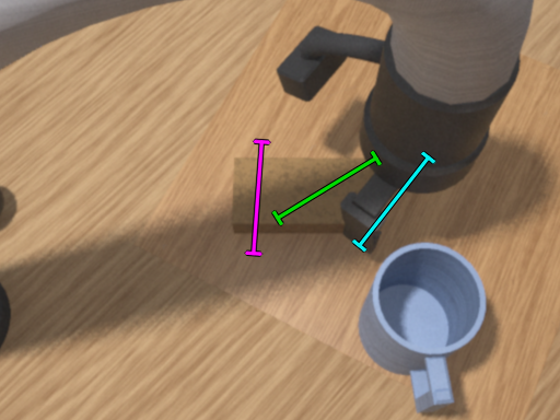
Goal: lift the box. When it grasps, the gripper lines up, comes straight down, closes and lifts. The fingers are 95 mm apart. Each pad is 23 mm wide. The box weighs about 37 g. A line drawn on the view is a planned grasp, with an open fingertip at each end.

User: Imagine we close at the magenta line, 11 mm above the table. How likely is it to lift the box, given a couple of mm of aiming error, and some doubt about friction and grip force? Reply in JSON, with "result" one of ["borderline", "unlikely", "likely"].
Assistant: {"result": "likely"}
